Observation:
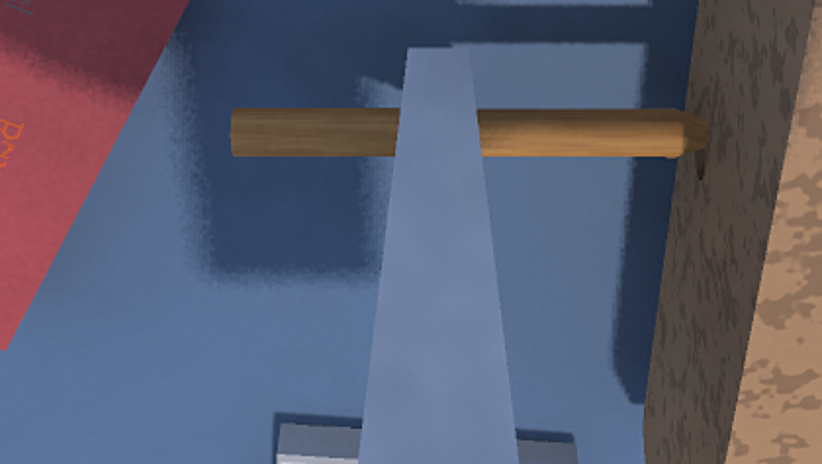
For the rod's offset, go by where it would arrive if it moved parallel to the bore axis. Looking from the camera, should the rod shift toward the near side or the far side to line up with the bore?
Far side

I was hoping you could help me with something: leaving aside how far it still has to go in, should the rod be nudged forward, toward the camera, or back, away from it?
back

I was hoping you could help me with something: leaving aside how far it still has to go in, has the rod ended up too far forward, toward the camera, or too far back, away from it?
forward

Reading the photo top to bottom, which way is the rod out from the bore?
Toward the top

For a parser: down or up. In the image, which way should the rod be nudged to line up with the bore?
down

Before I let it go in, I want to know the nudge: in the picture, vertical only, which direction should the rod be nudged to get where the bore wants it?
Down
